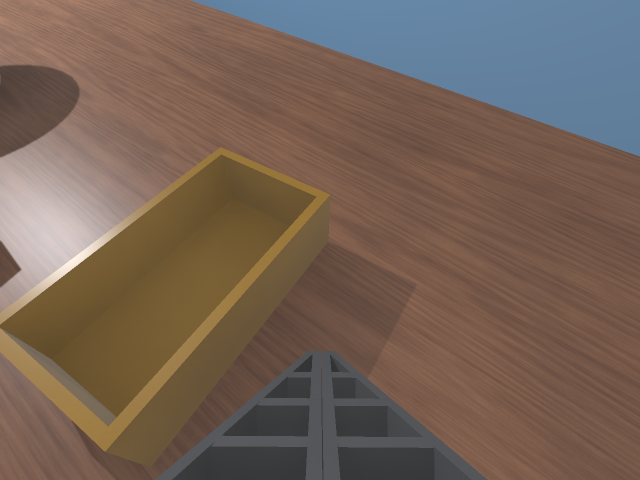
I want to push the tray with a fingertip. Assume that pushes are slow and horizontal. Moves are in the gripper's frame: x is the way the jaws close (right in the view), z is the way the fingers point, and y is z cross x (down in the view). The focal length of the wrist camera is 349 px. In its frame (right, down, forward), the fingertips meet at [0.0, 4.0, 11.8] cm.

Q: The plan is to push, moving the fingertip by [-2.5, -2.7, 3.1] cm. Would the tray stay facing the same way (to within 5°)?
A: No.

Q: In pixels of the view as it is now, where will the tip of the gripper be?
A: [260, 258]

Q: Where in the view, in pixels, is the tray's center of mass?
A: [195, 281]
